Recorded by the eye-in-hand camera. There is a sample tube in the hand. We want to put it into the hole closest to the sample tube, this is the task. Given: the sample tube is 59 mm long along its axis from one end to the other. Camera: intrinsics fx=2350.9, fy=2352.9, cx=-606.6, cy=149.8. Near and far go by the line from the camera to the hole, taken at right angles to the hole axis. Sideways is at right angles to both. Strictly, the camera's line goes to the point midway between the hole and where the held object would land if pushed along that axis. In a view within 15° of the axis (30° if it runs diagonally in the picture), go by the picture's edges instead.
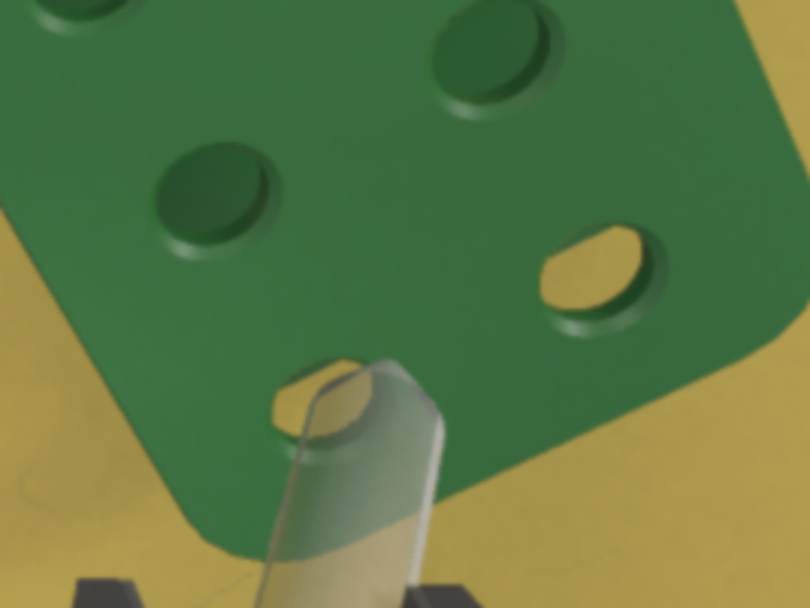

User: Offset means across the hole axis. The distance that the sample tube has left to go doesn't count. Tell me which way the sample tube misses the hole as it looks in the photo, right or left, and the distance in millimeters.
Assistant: Right, 3.5 millimeters
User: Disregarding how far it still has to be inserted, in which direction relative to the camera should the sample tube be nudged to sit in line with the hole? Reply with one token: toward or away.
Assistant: away
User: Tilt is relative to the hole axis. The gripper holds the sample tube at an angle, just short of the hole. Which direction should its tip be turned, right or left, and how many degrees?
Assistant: Left, 21 degrees
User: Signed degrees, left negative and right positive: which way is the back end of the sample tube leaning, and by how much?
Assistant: -21°
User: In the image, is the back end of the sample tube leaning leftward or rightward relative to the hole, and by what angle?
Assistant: Leftward, 21°
